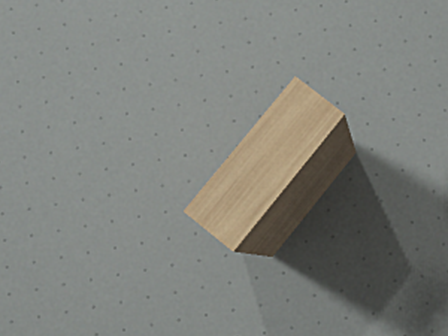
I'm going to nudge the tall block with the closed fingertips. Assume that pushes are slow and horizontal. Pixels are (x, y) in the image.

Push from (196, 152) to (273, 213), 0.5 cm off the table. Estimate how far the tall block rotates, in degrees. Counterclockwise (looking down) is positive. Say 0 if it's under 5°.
17
